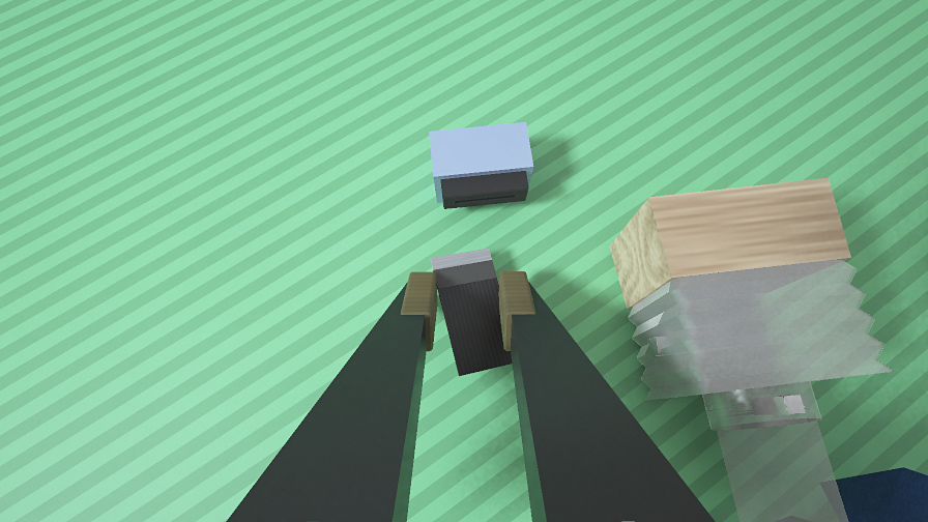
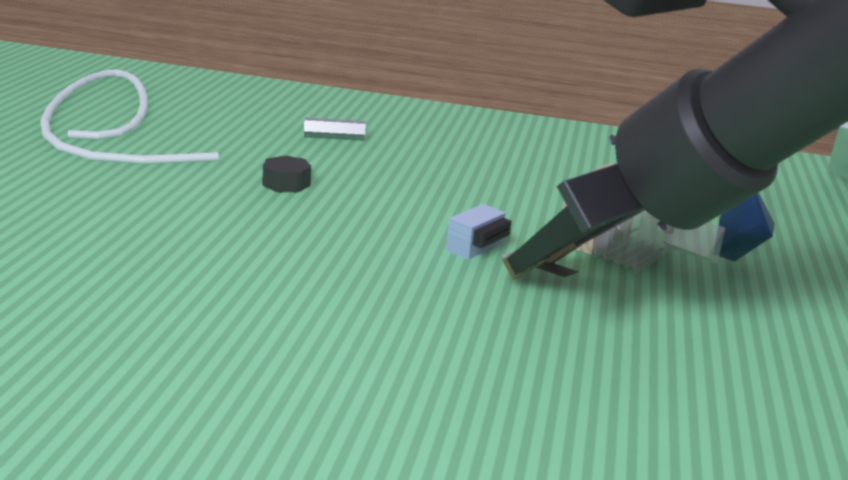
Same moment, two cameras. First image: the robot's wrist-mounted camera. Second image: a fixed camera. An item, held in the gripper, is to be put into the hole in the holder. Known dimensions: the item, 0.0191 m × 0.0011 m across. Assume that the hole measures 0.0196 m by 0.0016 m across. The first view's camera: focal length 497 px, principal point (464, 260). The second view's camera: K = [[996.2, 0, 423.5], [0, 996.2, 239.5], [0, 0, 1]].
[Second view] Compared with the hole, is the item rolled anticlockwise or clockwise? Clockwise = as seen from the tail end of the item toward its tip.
Clockwise

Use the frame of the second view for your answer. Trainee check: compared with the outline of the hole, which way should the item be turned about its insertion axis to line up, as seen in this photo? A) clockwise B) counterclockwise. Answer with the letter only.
B

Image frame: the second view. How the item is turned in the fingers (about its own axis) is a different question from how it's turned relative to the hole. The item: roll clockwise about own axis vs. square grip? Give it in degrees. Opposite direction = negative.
13

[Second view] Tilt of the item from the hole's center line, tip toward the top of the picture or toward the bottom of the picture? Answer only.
Down

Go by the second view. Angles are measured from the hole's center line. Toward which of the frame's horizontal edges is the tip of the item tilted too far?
Toward the bottom edge

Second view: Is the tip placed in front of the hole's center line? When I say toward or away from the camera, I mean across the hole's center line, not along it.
Yes

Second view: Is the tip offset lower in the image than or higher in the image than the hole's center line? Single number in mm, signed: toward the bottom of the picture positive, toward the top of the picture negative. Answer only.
6.8

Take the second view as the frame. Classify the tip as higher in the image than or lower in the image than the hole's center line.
Lower

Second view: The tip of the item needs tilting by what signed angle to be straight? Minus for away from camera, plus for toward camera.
-7°

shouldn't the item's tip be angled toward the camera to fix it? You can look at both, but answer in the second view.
no
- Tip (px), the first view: (459, 253)
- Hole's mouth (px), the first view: (485, 199)
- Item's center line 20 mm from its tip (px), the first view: (475, 314)
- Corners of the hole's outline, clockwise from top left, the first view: (454, 201), (516, 195), (515, 197), (454, 203)
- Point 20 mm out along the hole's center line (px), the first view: (493, 259)
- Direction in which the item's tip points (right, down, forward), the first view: [-0.25, -0.93, 0.29]
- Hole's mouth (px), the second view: (497, 234)
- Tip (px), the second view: (510, 253)
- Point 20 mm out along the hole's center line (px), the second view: (526, 246)
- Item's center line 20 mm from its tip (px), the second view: (543, 264)
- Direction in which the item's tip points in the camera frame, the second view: [-0.84, -0.29, 0.45]
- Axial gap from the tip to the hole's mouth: 16.3 mm
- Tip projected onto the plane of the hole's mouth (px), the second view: (486, 243)
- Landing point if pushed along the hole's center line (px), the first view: (454, 205)

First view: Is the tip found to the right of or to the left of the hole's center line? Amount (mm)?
10.1 mm left

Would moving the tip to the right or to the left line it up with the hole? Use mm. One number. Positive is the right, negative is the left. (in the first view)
10.1
